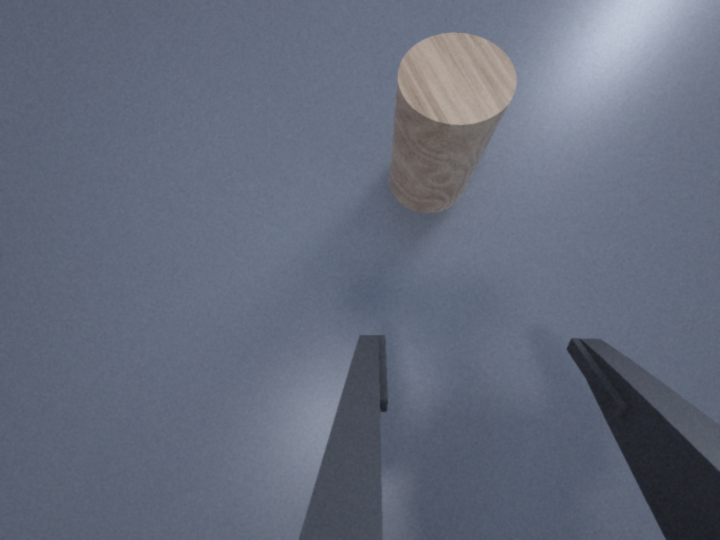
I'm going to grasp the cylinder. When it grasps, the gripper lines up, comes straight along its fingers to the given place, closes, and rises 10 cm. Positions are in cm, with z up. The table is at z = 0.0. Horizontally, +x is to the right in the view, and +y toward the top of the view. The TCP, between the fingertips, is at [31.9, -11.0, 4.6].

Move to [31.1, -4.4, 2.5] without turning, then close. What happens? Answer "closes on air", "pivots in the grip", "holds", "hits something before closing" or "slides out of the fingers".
closes on air
